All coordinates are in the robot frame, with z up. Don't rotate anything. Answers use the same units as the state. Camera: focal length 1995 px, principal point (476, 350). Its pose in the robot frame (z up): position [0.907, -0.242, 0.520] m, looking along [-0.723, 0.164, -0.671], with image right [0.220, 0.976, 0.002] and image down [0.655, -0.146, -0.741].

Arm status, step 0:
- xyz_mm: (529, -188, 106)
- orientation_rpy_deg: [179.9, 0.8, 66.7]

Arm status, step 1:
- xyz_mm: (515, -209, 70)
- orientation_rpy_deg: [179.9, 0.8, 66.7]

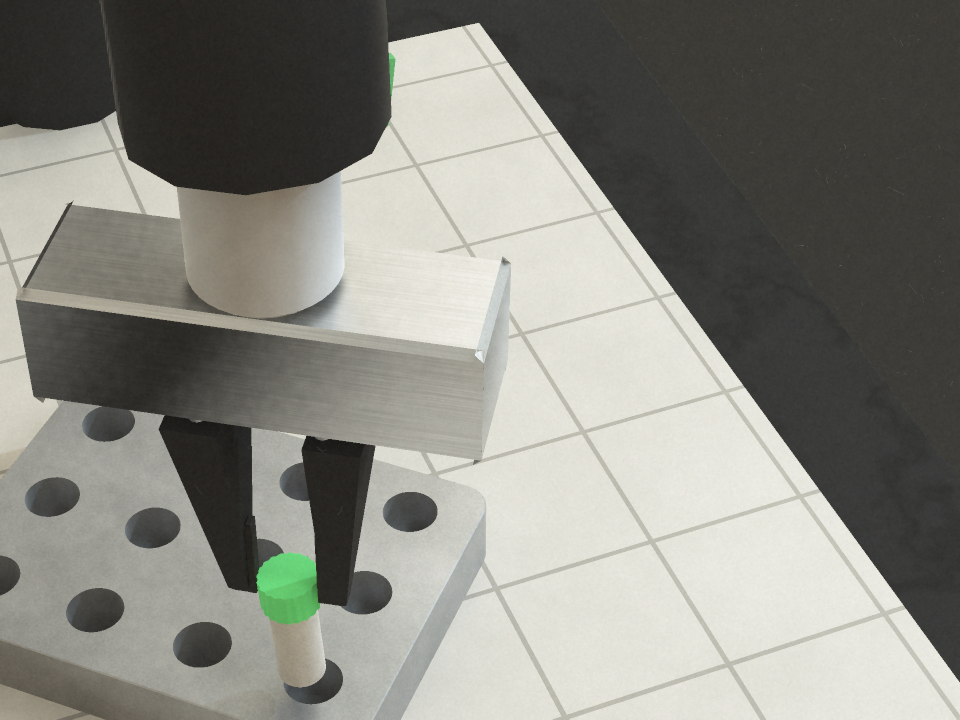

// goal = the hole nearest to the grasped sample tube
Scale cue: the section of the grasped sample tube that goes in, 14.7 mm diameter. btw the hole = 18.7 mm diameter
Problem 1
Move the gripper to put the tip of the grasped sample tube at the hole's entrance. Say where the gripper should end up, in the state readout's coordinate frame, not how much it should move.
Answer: (512, -206, 61)

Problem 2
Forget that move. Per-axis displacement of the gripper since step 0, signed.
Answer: (-14, -21, -36)

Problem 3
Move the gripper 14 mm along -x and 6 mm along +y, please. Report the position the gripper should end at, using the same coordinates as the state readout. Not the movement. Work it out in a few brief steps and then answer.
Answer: Now at (515, -209, 70)
Move by (-14, 6, 0)
x: 515 - 14 = 501
y: -209 + 6 = -203
z: 70 + 0 = 70
Answer: (501, -203, 70)
